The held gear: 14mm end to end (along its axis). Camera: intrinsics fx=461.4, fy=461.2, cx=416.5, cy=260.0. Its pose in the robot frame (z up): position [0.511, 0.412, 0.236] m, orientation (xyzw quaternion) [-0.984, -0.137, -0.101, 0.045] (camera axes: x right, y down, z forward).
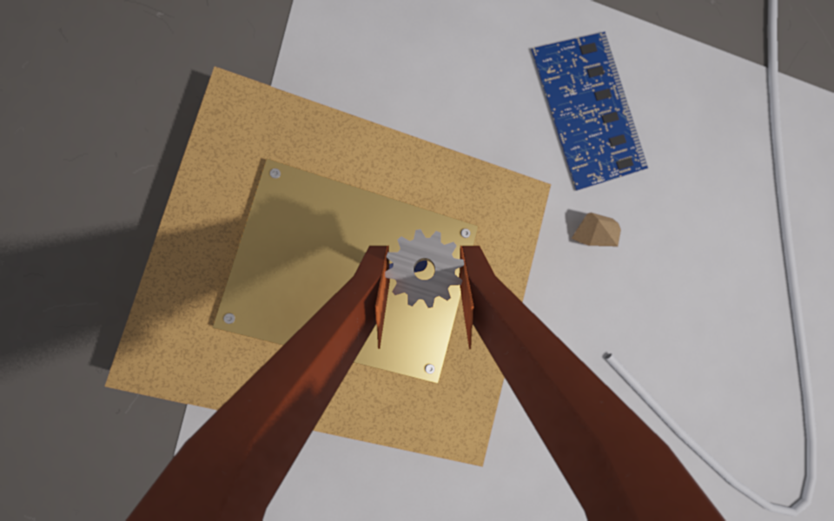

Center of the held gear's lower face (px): [424, 270]
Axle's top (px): [419, 263]
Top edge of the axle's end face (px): [419, 254]
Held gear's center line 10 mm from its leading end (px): [424, 269]
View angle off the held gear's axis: 2 degrees
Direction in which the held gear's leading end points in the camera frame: [0.02, 0.06, 1.00]
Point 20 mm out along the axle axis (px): [434, 259]
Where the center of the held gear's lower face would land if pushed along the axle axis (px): [421, 270]
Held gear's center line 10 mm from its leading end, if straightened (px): [432, 269]
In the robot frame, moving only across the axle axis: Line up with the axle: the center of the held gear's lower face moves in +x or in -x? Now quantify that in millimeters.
1.5 mm -x
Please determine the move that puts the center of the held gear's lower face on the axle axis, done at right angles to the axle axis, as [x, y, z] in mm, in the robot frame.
[-1.5, 2.1, 0.0]
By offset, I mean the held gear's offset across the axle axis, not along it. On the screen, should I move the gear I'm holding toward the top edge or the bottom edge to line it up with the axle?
top
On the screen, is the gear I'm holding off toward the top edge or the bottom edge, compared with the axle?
bottom
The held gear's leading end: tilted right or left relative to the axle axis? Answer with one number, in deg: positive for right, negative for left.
13
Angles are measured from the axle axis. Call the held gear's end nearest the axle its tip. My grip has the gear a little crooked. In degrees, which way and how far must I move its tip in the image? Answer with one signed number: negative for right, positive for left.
13°
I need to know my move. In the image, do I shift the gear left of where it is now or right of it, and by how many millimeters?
Left of it, 0.9 mm
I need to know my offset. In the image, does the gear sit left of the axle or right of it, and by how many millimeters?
Right of it, 0.9 mm
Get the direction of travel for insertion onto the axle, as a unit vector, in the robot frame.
[0.00, 0.00, -1.00]
